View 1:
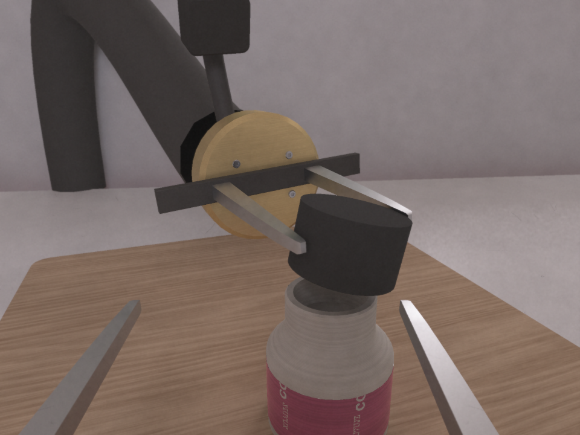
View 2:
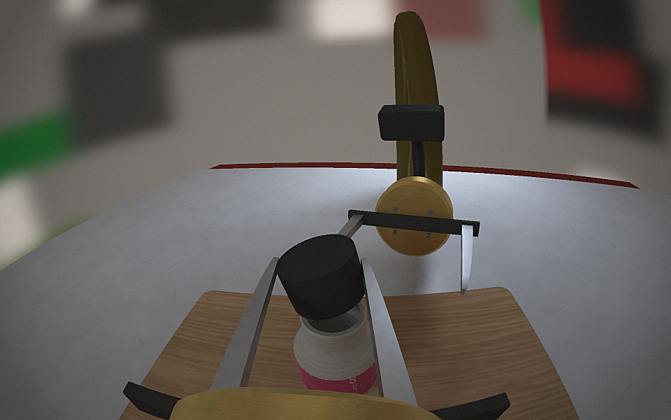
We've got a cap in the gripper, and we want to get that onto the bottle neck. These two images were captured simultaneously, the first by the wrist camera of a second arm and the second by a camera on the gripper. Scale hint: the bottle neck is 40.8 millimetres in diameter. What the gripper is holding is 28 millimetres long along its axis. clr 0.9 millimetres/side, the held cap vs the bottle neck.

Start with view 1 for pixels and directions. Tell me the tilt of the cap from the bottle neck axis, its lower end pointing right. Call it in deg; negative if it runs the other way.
-11
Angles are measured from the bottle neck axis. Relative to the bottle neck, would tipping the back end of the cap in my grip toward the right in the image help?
No
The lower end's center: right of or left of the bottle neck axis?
right
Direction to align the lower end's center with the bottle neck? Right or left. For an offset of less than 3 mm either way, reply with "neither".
left
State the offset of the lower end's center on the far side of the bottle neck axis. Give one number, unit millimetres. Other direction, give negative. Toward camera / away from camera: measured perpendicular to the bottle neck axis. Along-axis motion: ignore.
-3.5
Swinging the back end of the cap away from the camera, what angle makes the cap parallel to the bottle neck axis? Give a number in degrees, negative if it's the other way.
-6
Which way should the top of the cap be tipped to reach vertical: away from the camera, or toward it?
toward
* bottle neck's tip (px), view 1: (330, 291)
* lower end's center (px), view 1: (340, 271)
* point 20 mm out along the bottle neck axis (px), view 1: (331, 250)
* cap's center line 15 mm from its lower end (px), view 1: (348, 237)
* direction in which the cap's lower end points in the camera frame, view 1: [-0.19, 0.95, 0.25]
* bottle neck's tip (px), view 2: (333, 312)
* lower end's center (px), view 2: (329, 292)
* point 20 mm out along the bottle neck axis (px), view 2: (330, 287)
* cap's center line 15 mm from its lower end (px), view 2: (321, 273)
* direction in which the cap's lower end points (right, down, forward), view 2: [0.28, 0.90, 0.33]
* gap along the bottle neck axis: 12.0 mm
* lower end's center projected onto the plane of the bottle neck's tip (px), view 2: (330, 307)
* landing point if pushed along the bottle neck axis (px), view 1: (339, 296)
